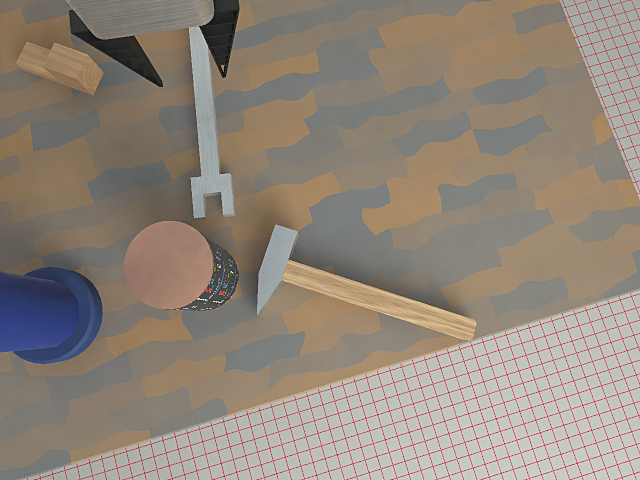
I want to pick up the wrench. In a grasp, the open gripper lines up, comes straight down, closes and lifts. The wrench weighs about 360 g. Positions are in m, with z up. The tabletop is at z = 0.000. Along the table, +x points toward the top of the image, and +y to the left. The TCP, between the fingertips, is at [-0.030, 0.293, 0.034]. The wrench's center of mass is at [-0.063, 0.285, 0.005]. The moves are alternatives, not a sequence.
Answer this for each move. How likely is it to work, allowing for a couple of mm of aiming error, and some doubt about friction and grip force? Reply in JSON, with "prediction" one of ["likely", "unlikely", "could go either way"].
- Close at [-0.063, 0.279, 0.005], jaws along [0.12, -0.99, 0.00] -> {"prediction": "likely"}
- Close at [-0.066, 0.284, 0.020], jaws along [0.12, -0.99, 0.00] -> {"prediction": "unlikely"}
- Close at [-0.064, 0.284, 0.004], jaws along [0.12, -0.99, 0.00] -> {"prediction": "likely"}
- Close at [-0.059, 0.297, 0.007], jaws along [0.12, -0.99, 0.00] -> {"prediction": "likely"}
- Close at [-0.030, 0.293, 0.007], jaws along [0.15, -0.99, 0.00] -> {"prediction": "likely"}
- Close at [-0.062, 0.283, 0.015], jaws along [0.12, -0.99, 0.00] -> {"prediction": "unlikely"}
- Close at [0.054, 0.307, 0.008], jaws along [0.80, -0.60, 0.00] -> {"prediction": "unlikely"}
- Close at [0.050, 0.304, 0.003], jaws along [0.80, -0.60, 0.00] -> {"prediction": "unlikely"}
